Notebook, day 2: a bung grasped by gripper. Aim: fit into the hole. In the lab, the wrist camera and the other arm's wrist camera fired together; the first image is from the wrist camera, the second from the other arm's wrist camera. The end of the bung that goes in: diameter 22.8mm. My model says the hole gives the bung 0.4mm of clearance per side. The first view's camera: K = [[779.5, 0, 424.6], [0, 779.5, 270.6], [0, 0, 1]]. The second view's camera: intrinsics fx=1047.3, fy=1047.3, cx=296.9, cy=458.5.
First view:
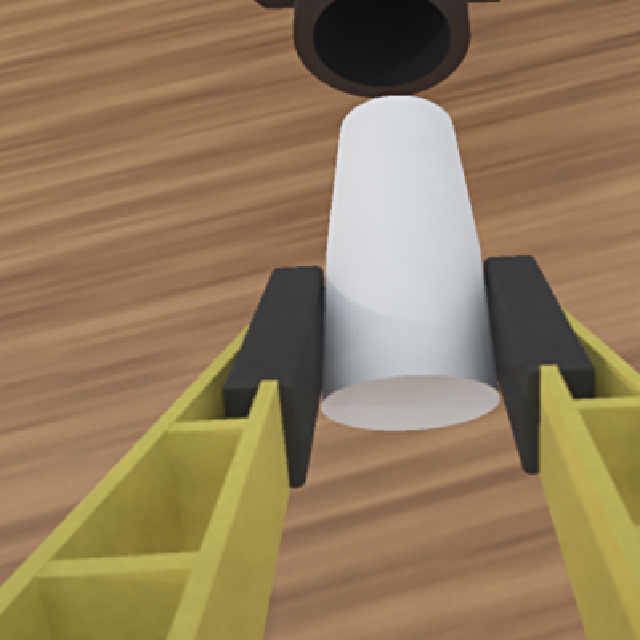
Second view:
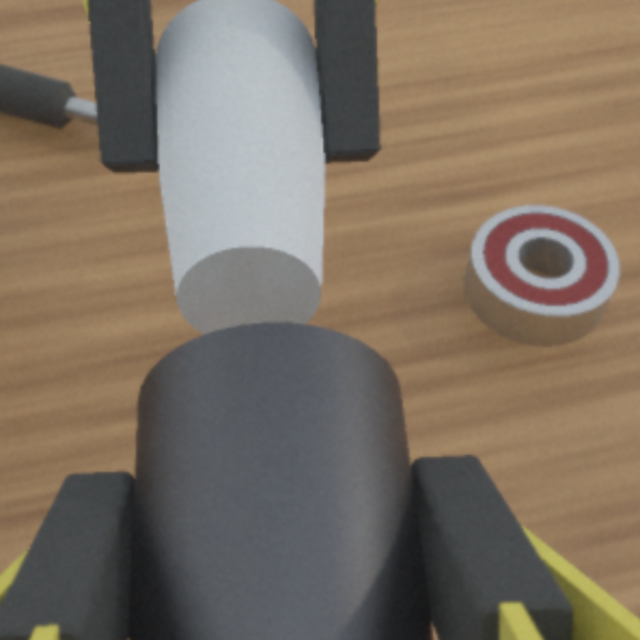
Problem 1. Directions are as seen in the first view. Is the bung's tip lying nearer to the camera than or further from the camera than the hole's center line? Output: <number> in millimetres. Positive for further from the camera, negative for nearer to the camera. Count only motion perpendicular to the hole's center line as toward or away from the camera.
1.6

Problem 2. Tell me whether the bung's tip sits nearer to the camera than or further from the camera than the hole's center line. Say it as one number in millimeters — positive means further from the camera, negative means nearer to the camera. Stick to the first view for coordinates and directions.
1.6

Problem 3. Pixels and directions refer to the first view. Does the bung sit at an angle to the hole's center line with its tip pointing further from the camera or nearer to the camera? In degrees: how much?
0.0°

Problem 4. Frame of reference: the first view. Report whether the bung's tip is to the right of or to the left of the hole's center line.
right

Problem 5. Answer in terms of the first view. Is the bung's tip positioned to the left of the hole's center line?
no
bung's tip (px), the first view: (397, 132)
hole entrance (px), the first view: (382, 40)
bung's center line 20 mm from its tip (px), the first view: (402, 240)
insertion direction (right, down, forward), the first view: [-0.04, -0.89, 0.46]
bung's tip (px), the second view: (249, 297)
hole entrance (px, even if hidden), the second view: (270, 407)
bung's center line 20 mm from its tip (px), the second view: (243, 186)
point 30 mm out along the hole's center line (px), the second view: (261, 220)
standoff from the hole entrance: 18.3 mm
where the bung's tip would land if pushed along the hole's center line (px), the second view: (253, 416)
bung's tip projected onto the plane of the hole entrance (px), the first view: (394, 47)
